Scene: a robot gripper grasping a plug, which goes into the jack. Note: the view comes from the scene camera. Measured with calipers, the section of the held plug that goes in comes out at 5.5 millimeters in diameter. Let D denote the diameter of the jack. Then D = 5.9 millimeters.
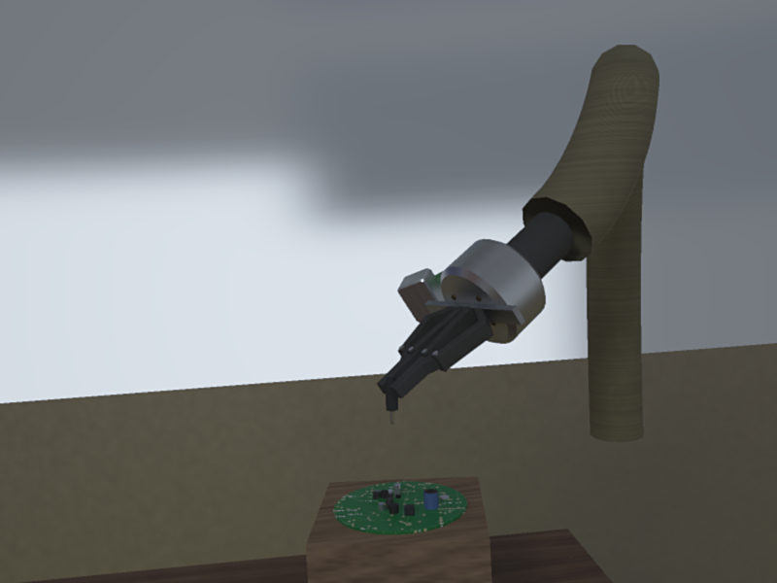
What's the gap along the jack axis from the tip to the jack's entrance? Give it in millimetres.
44.0 mm
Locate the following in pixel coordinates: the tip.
[392, 423]
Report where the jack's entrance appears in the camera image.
[430, 491]
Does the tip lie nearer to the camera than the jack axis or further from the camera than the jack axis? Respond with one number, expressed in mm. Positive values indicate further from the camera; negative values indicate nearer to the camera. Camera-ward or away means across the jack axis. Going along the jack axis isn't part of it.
+32.7
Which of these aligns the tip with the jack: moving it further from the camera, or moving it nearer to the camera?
nearer
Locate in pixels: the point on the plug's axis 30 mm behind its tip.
[391, 385]
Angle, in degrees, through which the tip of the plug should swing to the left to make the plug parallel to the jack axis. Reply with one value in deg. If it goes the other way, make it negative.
-1.0
